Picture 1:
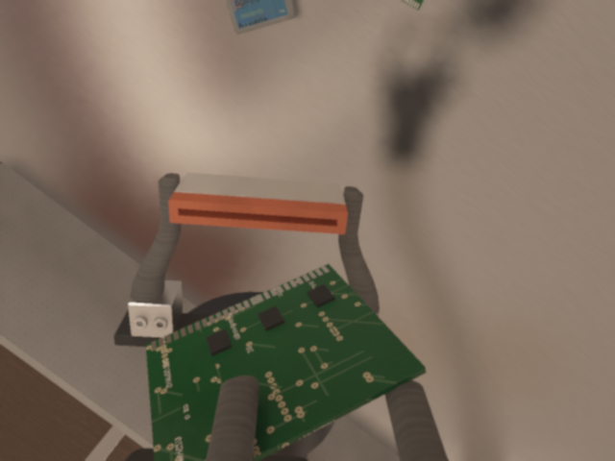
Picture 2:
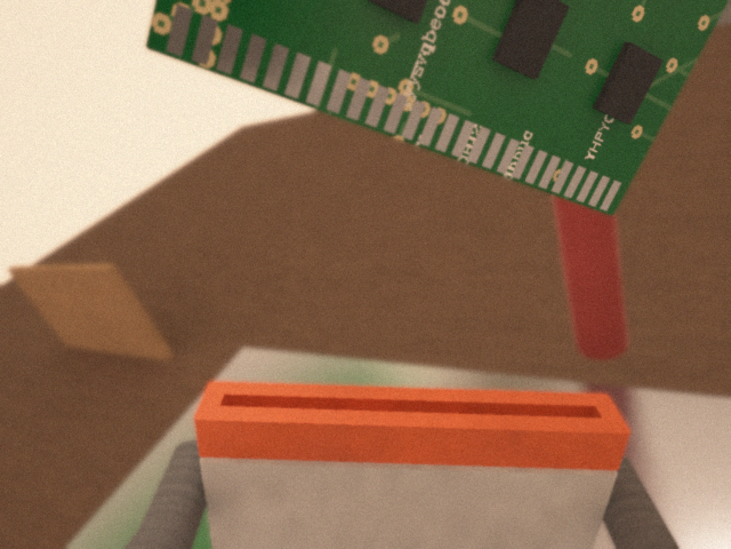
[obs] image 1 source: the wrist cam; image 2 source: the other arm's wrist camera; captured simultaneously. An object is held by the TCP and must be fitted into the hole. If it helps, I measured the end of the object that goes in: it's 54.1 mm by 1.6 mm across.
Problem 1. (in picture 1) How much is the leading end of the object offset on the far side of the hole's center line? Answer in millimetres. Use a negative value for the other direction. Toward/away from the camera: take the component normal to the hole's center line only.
+8
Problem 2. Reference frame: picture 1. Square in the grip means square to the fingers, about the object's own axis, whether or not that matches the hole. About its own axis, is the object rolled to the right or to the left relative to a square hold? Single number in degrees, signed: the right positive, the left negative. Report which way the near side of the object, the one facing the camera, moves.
-18
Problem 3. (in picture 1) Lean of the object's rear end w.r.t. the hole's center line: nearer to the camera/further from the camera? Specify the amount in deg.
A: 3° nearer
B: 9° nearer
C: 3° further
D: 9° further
B
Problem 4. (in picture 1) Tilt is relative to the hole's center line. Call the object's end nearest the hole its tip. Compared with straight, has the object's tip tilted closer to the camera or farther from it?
Farther from the camera.
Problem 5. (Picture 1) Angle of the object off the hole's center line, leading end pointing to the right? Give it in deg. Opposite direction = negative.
-18
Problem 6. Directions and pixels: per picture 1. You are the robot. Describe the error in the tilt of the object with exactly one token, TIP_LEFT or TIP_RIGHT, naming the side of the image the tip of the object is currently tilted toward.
TIP_LEFT
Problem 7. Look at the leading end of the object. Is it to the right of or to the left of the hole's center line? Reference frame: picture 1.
left
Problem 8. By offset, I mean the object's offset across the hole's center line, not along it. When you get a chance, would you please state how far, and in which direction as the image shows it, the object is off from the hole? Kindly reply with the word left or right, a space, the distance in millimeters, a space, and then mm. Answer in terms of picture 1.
left 1 mm
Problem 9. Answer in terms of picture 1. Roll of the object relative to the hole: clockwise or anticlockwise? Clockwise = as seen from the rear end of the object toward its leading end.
anticlockwise
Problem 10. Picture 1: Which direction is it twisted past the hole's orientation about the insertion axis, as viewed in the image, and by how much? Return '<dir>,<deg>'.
counterclockwise,20
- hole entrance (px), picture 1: [258, 217]
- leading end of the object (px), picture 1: [242, 304]
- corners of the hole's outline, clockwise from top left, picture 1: [177, 208], [338, 219], [337, 226], [178, 215]
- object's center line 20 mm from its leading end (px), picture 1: [261, 345]
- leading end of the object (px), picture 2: [426, 149]
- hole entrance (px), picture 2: [410, 406]
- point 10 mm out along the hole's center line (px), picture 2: [415, 348]
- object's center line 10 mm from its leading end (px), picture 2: [466, 49]
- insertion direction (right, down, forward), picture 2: [-0.03, 0.90, 0.44]
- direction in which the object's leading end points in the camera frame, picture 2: [-0.35, 0.88, 0.31]
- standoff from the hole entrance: 39 mm
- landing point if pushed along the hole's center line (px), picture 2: [403, 443]
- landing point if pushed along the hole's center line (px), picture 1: [253, 236]
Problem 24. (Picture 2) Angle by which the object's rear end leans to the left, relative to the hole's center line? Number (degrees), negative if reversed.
-18
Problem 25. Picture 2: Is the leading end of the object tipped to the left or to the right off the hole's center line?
left
